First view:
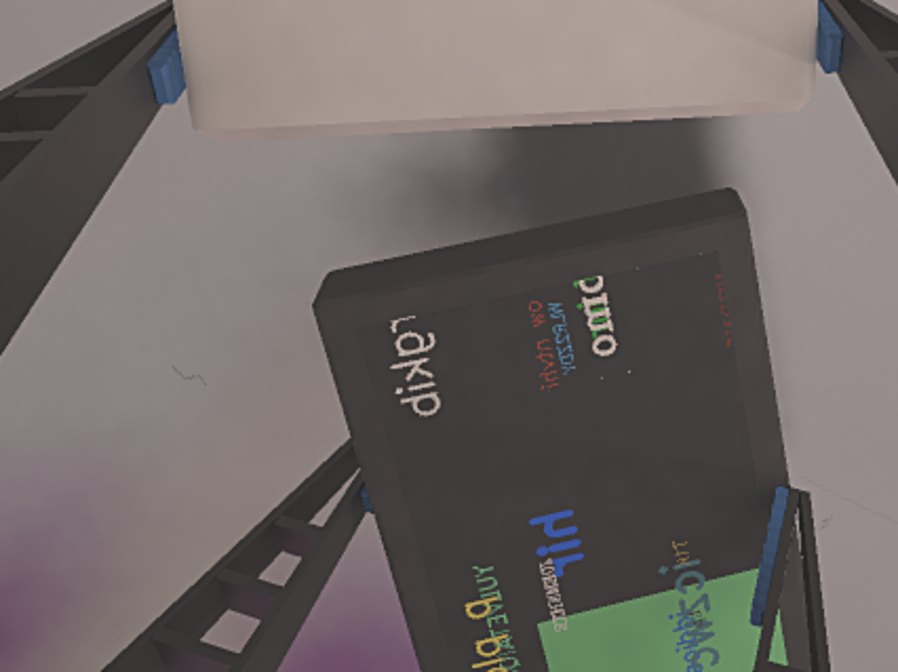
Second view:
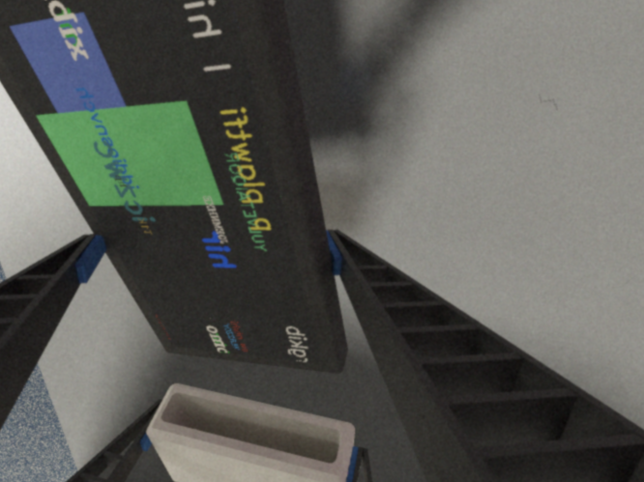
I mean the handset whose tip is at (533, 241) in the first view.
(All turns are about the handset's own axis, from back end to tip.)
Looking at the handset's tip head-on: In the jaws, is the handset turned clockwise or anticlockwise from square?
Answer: anticlockwise

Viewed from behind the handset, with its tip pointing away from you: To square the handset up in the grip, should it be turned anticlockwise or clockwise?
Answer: anticlockwise
